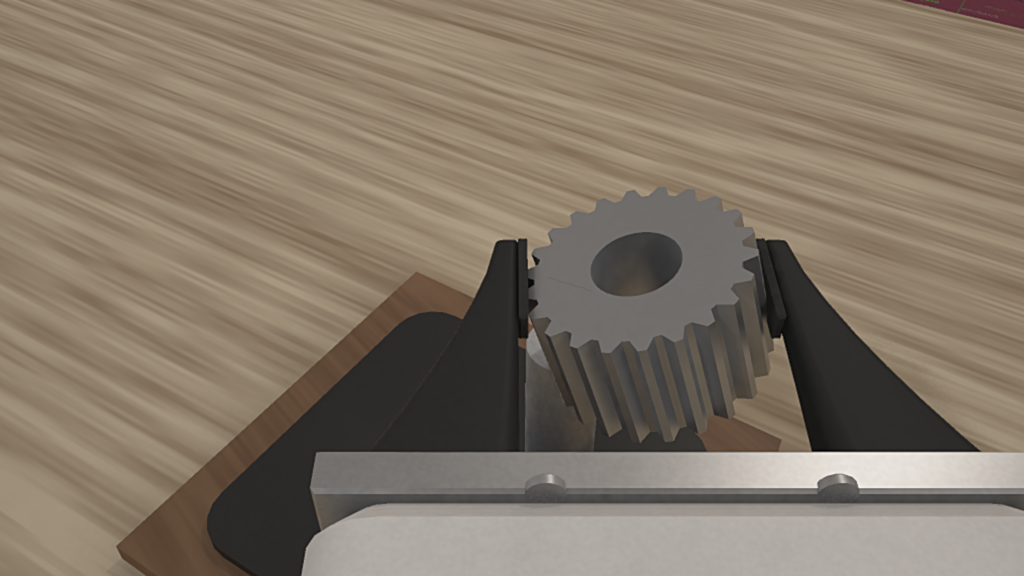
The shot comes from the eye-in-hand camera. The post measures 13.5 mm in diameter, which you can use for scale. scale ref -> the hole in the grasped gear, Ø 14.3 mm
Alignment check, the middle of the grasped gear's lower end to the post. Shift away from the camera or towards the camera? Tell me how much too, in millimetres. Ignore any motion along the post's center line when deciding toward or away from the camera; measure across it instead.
5.0 mm away

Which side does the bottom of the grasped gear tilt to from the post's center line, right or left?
right

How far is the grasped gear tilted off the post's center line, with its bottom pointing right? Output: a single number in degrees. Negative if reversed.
16
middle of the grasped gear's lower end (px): (661, 354)
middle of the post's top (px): (564, 344)
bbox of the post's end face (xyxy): [526, 317, 602, 372]
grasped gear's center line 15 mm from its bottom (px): (643, 290)
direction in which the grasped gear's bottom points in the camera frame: [0.29, 0.71, 0.65]
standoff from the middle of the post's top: 5.3 mm
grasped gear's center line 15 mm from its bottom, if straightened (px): (671, 287)
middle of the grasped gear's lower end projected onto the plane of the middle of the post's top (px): (658, 375)
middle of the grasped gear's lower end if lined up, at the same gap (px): (565, 322)
